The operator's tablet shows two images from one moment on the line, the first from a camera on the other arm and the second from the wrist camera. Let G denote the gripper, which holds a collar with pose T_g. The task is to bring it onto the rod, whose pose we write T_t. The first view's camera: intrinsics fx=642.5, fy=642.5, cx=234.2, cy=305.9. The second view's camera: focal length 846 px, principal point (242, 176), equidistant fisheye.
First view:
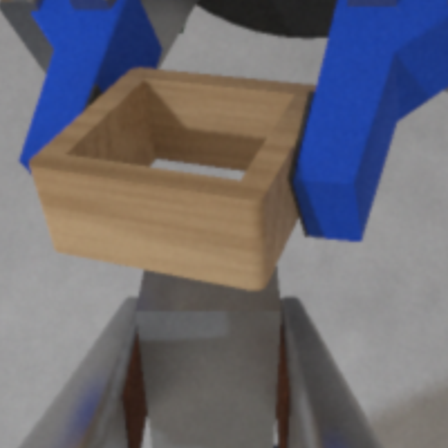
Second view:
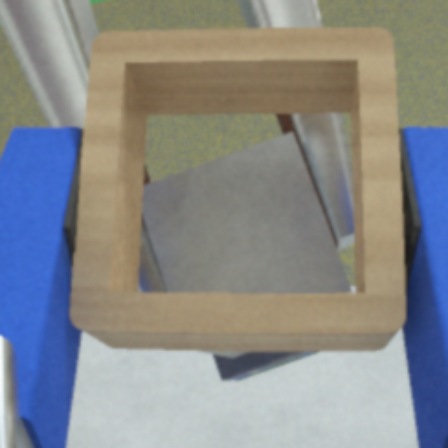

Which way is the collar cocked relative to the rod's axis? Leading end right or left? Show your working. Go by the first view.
Leading end at (195, 208)
10 mm back along its center line: (189, 151)
If it were straight, that would be at (193, 149)
The difference has a component of 3.7 px left
At about 6.73 px/mm, that's 3.7 / 6.73 = 0.5 mm
Its tail end leans asin(0.5 / 10) = 3° that way, so its leading end points right
=> right

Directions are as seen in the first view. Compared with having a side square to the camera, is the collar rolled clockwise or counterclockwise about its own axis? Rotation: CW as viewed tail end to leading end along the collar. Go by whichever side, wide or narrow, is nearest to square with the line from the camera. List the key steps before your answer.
Across its leading end, its midline runs from (103, 193) to (296, 224)
Square to the camera, that would run from (90, 219) to (298, 198)
So it's rolled about 26° clockwise
=> clockwise

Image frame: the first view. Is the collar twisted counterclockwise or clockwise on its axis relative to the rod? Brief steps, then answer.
Across its leading end, its midline runs from (103, 193) to (296, 224)
Matched to the rod, that would run from (92, 212) to (299, 204)
So it's rolled about 20° clockwise
=> clockwise

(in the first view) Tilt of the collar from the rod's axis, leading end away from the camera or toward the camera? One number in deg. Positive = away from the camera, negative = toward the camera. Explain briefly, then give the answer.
If it were straight, the collar would be seen about 61° from end-on
It's seen about 56° from end-on
Its tail end leans 61 - 56 = 5° toward the camera, so its leading end points away from the camera
=> 5

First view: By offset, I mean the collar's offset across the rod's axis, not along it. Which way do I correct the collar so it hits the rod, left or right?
right

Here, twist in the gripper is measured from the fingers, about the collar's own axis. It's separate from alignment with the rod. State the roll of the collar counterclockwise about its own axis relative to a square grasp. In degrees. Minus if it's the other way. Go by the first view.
-1

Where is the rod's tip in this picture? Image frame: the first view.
(210, 269)

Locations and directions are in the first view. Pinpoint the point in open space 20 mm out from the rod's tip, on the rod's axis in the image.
(207, 160)

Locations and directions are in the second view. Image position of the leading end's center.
(246, 212)

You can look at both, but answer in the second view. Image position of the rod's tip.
(240, 238)

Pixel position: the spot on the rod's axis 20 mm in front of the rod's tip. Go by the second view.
(224, 209)

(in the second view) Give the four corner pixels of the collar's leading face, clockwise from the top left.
(118, 87), (381, 84), (390, 351), (101, 348)

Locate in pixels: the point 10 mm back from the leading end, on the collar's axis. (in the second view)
(241, 185)

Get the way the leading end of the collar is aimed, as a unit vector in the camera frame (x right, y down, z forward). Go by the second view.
[0.07, 0.32, 0.94]

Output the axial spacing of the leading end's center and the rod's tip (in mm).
12.1 mm

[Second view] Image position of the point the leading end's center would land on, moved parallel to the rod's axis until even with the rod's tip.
(254, 229)

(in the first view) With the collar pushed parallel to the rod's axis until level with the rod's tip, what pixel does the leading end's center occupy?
(198, 271)

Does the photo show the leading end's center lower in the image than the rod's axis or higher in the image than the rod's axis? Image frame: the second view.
higher

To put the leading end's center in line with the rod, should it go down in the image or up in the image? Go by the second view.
down
